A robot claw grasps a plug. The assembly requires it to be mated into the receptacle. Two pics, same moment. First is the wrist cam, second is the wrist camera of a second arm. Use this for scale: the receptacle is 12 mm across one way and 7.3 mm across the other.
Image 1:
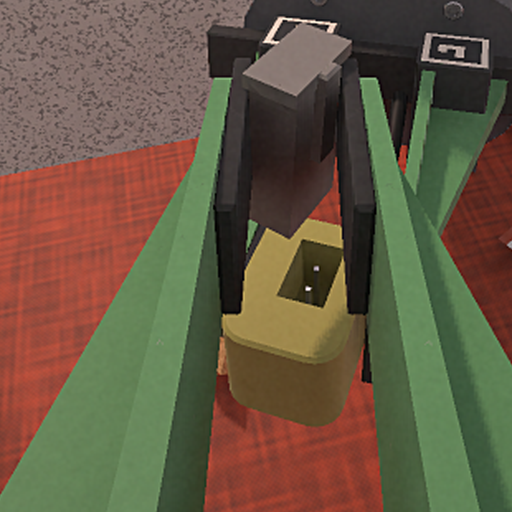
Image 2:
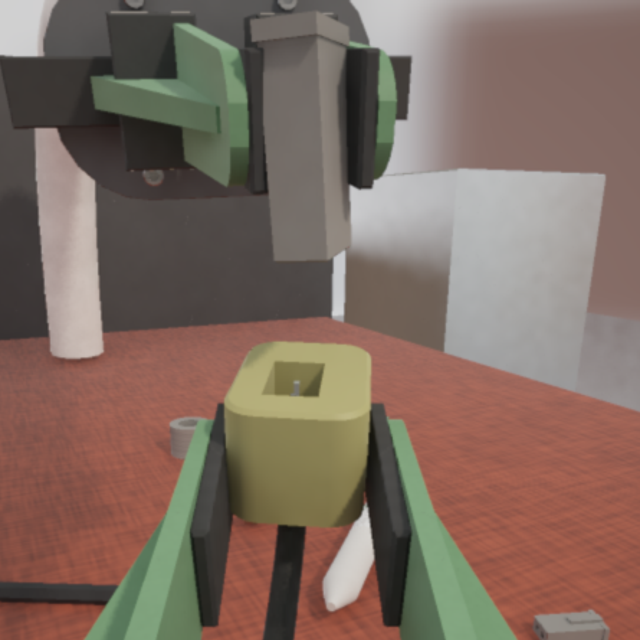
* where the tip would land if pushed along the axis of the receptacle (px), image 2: (312, 371)
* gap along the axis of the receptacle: 15.9 mm
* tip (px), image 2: (315, 254)
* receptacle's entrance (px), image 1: (312, 271)
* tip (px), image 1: (291, 203)
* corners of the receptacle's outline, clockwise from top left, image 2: (274, 361), (325, 363), (318, 397), (261, 394)
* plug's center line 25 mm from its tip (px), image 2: (302, 24)
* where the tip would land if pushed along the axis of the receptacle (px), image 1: (293, 280)
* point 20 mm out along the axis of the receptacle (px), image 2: (296, 223)
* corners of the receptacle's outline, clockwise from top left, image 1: (302, 238), (346, 249), (323, 308), (276, 295)
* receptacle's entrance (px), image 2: (295, 378)
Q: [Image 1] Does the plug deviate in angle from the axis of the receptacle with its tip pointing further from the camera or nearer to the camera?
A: further
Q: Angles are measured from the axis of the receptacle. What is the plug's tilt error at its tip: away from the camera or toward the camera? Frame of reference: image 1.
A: The tip is off by 3° away from the camera.
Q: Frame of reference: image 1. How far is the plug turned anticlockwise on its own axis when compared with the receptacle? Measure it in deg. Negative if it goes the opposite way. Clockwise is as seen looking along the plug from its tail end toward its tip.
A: -13
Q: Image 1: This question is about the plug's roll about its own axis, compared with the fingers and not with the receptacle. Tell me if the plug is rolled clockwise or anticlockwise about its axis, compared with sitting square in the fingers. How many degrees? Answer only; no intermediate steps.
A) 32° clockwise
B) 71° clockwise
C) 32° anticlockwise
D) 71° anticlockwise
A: A
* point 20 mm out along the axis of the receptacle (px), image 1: (311, 172)
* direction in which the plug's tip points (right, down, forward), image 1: [-0.04, 0.78, 0.62]
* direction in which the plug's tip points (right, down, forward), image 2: [0.06, 0.91, 0.41]
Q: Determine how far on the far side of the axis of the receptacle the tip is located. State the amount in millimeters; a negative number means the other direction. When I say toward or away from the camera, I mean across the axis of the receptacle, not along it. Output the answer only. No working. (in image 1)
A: -1.7
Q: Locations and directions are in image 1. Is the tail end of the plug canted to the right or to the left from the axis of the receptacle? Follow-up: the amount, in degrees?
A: right, 4°
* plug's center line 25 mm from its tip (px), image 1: (299, 57)
